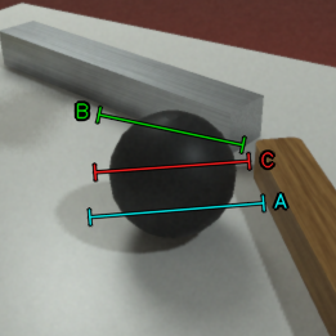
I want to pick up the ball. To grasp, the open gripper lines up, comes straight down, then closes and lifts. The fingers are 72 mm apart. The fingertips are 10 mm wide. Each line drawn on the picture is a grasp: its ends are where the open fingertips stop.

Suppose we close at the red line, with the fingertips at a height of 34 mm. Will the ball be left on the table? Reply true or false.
false
